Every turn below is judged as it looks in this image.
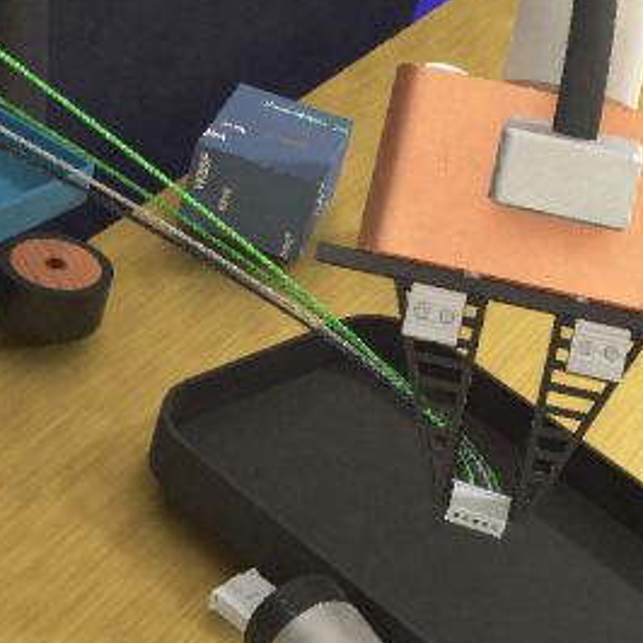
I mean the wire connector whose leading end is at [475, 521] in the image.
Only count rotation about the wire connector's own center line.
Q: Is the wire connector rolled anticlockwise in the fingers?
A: No
